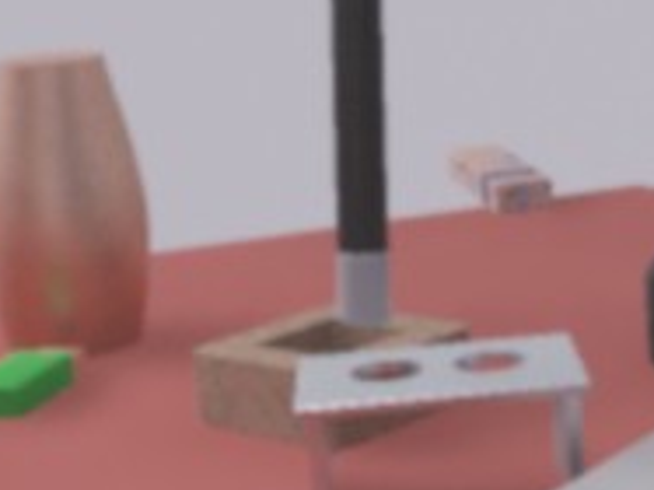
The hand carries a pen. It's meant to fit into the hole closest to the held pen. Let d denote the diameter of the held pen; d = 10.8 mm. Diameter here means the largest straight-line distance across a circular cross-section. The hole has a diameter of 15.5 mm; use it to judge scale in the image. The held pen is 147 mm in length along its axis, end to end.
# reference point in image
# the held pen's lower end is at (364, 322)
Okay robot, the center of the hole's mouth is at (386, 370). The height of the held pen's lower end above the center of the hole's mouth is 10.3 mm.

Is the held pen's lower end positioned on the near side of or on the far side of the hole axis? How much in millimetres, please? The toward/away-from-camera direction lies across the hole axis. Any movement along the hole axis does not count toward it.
Hard to tell from this view: probably between 4.0 mm to the near side and 7.0 mm to the far side. A closer look or another angle would help.

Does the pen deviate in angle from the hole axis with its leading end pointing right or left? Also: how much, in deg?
left, 2.8°

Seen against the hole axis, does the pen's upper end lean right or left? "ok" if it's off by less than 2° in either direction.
right

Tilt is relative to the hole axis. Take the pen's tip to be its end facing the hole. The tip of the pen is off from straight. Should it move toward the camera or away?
away
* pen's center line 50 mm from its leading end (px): (358, 78)
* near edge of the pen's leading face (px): (365, 326)
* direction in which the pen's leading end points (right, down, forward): [0.02, 1.00, 0.05]
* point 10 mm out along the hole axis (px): (383, 323)
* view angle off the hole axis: 74.2°
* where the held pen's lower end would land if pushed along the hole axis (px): (368, 370)
